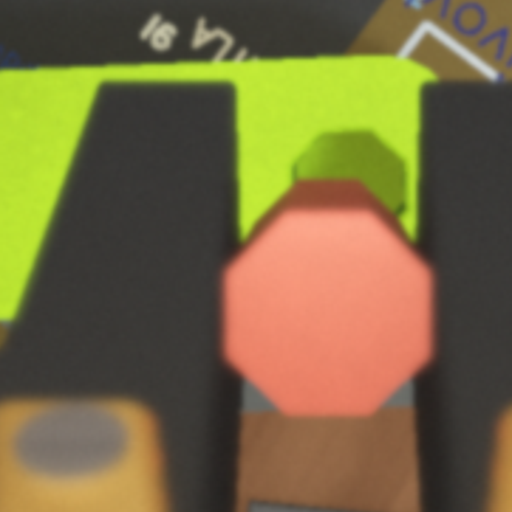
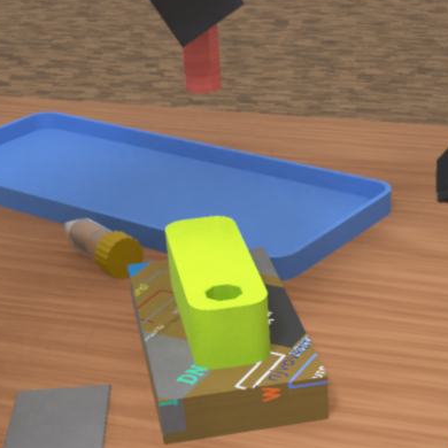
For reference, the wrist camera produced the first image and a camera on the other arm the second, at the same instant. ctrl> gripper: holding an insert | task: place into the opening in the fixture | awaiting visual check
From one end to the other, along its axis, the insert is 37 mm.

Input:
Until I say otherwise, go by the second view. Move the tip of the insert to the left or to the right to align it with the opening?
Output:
right
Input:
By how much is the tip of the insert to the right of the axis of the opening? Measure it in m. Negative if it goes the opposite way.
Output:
-0.0011
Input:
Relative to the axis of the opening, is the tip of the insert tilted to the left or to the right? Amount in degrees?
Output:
0 degrees
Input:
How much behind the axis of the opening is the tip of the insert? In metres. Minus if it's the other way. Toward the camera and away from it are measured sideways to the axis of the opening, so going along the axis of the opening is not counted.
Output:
0.0005
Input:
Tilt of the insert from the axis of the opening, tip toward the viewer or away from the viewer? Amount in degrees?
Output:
1 degree away
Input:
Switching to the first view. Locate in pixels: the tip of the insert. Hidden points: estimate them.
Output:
(328, 251)
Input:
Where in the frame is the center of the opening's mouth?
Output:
(348, 188)
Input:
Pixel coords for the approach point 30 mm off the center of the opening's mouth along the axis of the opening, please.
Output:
(344, 206)
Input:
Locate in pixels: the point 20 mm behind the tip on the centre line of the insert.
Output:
(328, 280)
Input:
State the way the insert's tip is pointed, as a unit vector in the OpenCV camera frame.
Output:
[0.00, -0.08, 1.00]
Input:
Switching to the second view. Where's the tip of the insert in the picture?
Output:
(203, 87)
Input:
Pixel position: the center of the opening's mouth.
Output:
(223, 291)
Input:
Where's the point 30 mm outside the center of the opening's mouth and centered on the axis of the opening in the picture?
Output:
(216, 202)
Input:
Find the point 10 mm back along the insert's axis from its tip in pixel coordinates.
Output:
(200, 51)
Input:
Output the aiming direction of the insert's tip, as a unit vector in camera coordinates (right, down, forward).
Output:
[0.04, 0.83, 0.56]
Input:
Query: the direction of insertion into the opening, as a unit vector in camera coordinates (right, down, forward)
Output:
[0.04, 0.84, 0.54]
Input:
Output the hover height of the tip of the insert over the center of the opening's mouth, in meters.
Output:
0.0647
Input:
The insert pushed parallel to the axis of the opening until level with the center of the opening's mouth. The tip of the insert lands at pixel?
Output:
(220, 291)
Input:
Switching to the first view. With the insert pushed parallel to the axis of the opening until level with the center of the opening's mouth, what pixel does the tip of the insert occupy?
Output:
(342, 198)
